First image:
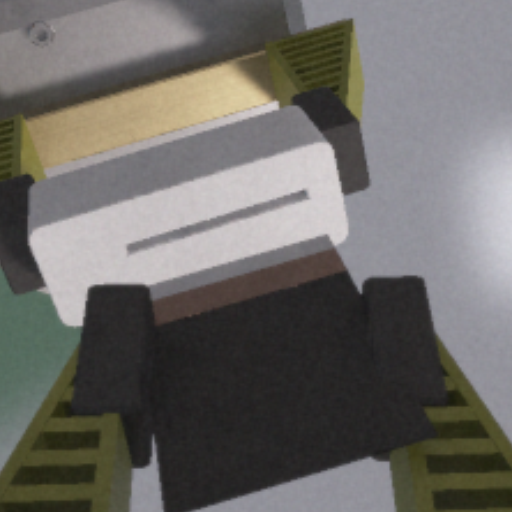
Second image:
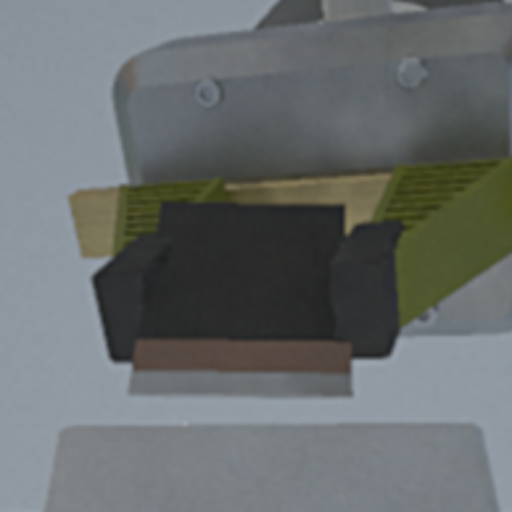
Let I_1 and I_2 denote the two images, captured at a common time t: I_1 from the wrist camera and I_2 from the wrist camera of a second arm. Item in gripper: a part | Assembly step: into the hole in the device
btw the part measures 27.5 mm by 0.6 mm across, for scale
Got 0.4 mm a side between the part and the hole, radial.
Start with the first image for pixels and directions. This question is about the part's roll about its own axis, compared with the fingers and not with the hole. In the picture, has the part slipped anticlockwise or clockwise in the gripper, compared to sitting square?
anticlockwise

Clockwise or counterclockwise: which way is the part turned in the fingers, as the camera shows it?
counterclockwise

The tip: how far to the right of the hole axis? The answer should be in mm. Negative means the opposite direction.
-0.2

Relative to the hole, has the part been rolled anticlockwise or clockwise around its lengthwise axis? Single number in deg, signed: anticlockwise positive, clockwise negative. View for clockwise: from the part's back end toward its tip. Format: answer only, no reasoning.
0

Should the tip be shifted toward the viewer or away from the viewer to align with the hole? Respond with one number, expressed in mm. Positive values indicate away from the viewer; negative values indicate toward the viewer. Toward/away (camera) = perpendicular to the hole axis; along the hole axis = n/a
-0.1

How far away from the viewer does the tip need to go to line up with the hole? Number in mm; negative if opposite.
-0.1

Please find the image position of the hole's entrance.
x=217, y=221

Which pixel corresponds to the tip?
x=232, y=262

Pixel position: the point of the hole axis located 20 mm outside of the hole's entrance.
x=245, y=290

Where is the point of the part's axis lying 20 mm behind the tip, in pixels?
x=260, y=346

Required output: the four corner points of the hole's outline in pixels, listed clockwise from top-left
x=125, y=245, x=306, y=189, x=307, y=197, x=127, y=253

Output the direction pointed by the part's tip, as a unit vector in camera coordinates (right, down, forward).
[-0.19, -0.46, 0.87]

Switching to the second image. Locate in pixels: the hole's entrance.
x=237, y=471

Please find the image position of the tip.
x=240, y=396

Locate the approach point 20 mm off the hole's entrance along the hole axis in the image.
x=238, y=355

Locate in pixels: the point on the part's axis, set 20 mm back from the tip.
x=246, y=294

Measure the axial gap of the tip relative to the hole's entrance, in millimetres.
12.5

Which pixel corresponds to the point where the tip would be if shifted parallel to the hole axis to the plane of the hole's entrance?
x=239, y=472

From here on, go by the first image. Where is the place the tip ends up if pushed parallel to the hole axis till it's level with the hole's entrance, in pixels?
x=216, y=222
